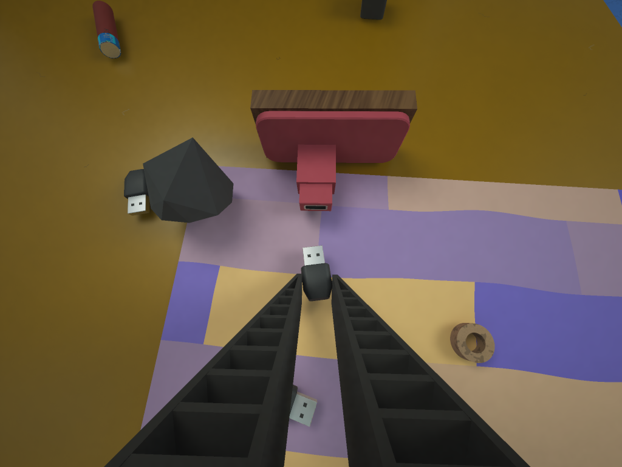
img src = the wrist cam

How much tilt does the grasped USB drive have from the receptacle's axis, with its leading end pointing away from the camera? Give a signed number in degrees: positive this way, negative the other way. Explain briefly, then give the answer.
If it were straight, the grasped USB drive would be seen about 76° from end-on
It's seen about 69° from end-on
Its tail end leans 76 - 69 = 7° toward the camera, so its leading end points away from the camera
So: 7
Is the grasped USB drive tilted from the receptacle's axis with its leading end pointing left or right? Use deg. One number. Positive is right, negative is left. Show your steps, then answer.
Leading end at (312, 247)
30 mm back along its center line: (319, 297)
If it were straight, that would be at (311, 298)
The difference has a component of 7.6 px right
At about 1.76 px/mm, that's 7.6 / 1.76 = 4.3 mm
Its tail end leans asin(4.3 / 30) = 8° that way, so its leading end points left
So: -8
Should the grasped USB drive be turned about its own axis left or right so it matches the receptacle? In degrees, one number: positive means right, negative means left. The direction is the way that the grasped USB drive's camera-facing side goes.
-1
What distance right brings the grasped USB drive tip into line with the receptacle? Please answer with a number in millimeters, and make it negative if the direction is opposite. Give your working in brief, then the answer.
Leading end at (312, 247), receptacle at (315, 207)
Gap along the axis ≈ 24.9 mm
Pushed straight in, it lands at (313, 209)
Its miss has a component of 2.4 px left
Scale that way ≈ 1.59 px/mm
Offset = 2.4 / 1.59 = 1.5 mm
So: 1.5
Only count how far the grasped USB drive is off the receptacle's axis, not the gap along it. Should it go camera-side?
Yes.
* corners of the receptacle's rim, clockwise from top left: (305, 205), (326, 206), (325, 209), (305, 208)
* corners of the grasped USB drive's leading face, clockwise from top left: (302, 247), (322, 245), (322, 247), (302, 250)
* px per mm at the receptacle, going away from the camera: 0.6
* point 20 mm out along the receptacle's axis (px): (315, 238)
